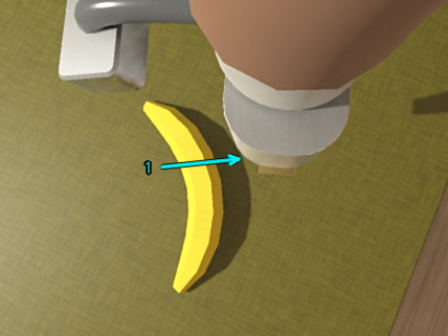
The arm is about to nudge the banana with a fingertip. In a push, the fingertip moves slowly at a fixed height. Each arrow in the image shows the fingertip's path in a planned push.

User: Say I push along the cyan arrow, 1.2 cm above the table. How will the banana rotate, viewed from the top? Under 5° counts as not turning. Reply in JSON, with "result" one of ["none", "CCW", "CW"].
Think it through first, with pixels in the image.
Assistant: The push goes from (162, 166) to (238, 159).
In the image, it goes mostly right.
The center of mass is at (193, 186).
The push's line passes above the center of mass.
Pushing right, above the center of mass, turns it clockwise.
Answer: {"result": "CW"}
